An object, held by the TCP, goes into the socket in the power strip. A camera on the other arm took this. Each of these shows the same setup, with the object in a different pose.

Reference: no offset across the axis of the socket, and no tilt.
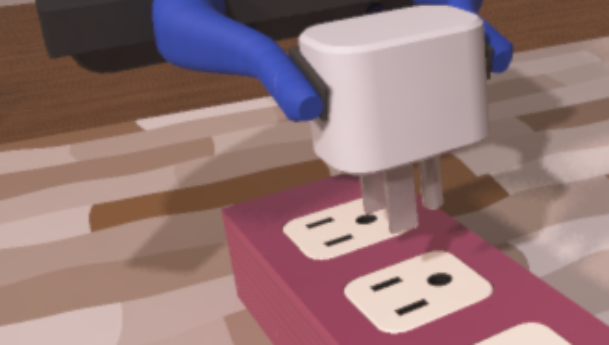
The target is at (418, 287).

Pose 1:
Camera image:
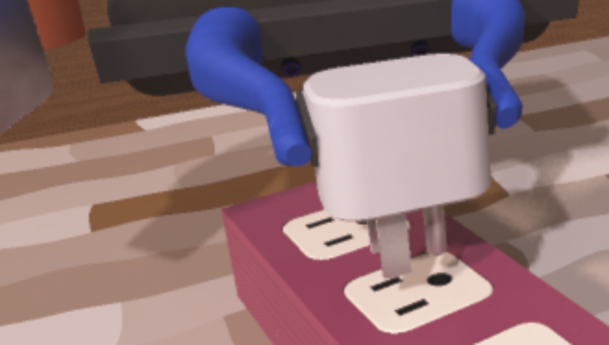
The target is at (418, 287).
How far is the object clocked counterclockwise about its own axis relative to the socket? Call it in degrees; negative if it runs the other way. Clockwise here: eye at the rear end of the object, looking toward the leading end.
-14

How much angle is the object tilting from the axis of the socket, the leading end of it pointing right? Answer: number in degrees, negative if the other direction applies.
0

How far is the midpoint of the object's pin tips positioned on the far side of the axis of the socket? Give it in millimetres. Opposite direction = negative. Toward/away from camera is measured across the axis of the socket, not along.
-1.6

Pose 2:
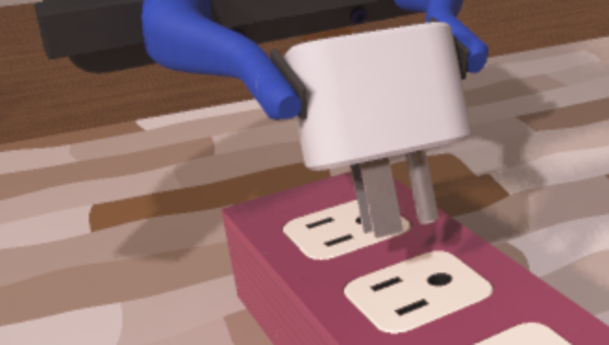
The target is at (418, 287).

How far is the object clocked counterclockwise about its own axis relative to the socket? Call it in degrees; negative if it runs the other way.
-11

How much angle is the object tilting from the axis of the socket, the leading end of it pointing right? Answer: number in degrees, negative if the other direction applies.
6

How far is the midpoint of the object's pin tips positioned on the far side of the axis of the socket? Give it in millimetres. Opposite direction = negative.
-0.2

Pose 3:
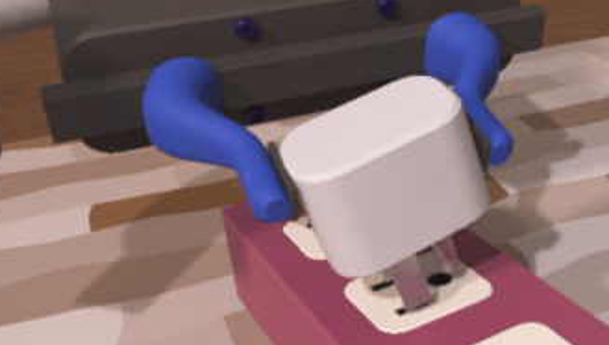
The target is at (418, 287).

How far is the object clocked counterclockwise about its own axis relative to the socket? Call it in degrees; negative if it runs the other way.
-7

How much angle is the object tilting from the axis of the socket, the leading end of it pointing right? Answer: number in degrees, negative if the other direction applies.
12

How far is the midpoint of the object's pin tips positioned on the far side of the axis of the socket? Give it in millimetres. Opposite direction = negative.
-3.8

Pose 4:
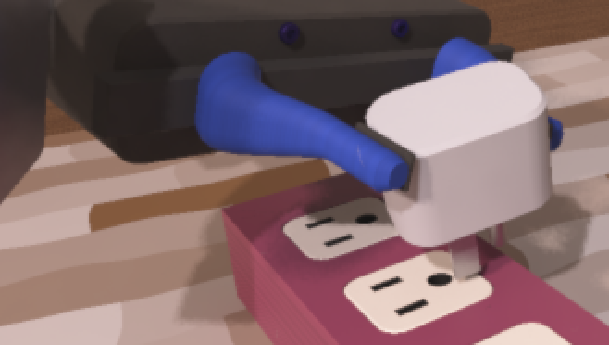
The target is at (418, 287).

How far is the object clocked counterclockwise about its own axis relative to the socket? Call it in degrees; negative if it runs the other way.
-12

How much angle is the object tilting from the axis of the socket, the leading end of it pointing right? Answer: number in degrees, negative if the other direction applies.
4

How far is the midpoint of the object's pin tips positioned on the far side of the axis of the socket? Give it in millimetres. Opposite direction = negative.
6.4

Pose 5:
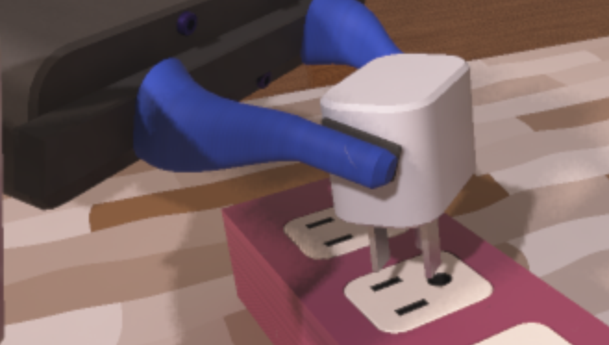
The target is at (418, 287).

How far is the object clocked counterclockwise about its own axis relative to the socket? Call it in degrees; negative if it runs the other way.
39

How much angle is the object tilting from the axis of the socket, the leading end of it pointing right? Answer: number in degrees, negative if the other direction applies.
0

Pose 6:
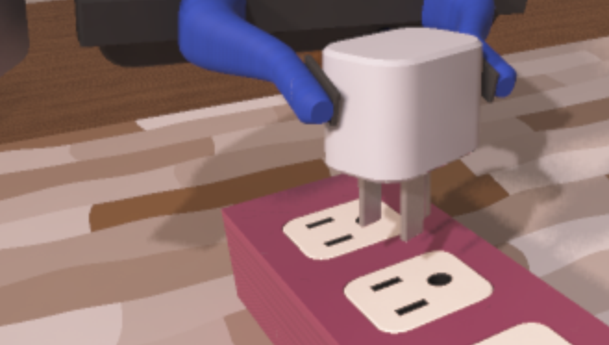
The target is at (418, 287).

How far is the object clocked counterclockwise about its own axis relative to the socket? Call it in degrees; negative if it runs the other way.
23

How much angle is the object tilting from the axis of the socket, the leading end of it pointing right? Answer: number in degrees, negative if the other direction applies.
-5

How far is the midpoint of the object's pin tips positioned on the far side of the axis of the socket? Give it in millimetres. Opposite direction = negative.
8.8

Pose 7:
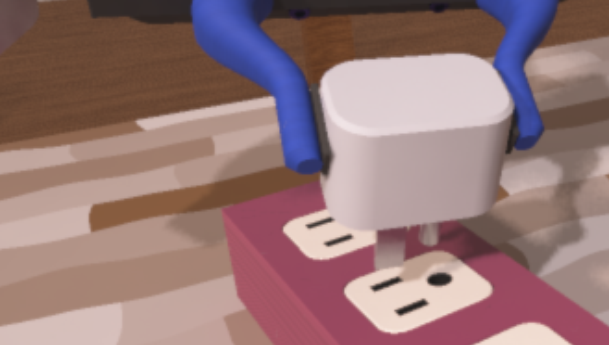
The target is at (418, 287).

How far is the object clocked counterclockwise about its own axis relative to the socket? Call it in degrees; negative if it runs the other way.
-15

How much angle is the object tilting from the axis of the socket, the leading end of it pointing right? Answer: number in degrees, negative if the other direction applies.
-8

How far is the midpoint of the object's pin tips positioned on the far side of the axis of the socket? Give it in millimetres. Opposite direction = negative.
-0.4
